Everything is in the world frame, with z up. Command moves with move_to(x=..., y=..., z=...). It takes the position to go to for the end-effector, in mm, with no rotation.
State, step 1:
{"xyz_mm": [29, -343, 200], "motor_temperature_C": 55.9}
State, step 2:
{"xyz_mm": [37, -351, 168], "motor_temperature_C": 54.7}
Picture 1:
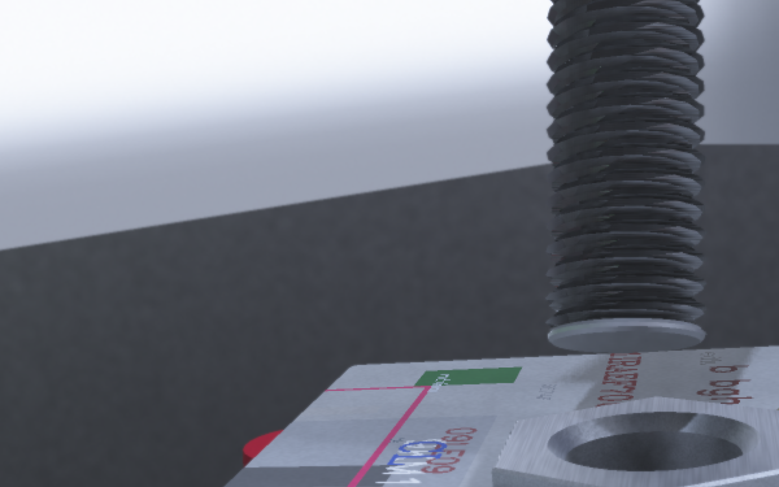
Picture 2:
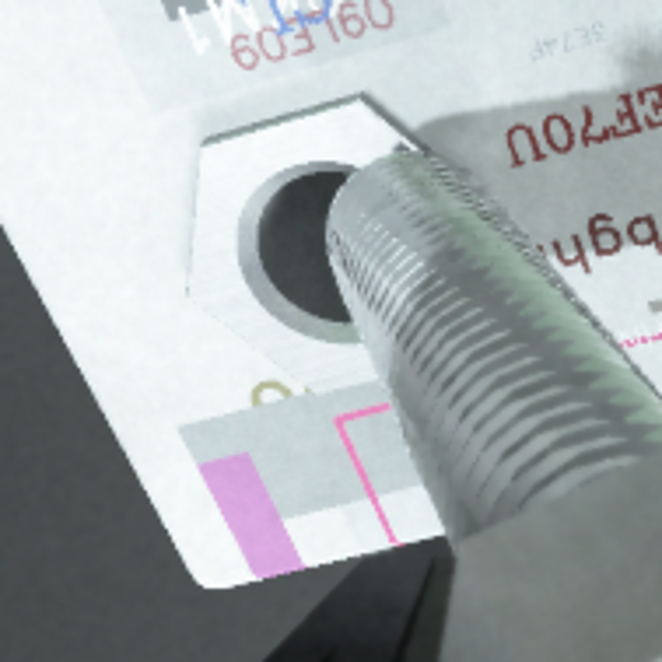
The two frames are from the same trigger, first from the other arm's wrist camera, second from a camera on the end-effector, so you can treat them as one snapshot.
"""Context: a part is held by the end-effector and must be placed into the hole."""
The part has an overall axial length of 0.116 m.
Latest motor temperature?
54.7 C
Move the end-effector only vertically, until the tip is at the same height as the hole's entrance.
move_to(x=37, y=-351, z=159)
